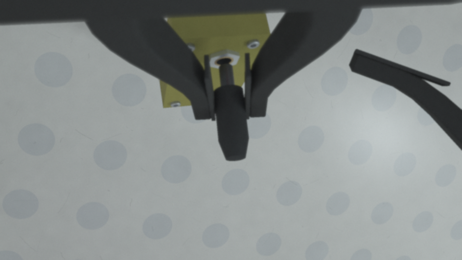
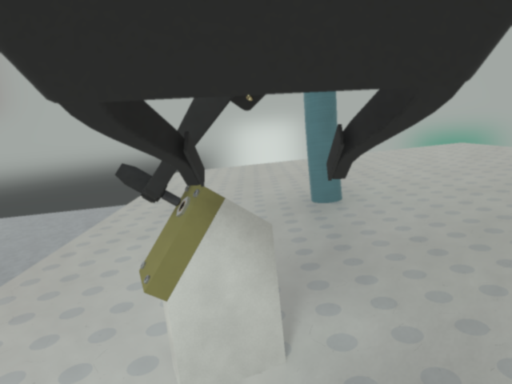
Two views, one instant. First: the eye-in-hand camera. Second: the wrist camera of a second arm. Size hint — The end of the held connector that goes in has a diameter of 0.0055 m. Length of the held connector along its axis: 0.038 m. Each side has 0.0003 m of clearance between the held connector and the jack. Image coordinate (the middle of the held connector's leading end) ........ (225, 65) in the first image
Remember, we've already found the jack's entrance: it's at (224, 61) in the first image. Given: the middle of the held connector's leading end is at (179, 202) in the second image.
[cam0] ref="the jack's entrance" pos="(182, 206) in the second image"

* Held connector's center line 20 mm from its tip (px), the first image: (230, 113)
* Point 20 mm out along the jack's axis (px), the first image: (233, 108)
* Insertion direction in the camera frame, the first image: [-0.18, -0.94, 0.29]
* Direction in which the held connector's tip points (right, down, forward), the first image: [-0.10, -0.94, 0.33]
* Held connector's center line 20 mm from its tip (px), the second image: (147, 185)
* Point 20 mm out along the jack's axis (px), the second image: (150, 189)
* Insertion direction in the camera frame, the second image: [0.78, 0.47, 0.40]
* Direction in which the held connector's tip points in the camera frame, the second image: [0.80, 0.50, 0.33]
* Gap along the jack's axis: 2.2 mm
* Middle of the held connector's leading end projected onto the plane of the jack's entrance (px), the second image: (182, 204)
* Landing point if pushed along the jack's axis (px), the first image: (224, 60)
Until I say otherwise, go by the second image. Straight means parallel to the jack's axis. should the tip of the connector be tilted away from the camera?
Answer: yes
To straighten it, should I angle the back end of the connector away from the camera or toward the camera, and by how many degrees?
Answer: Toward the camera, 5 degrees
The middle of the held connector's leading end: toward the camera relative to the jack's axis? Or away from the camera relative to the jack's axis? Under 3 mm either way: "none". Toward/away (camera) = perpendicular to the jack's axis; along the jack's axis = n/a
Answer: none
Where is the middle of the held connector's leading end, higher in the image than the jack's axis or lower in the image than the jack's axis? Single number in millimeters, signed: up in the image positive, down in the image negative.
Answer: 0.9
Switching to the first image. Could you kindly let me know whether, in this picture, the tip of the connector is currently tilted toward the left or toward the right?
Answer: The tip is tilted toward the right.
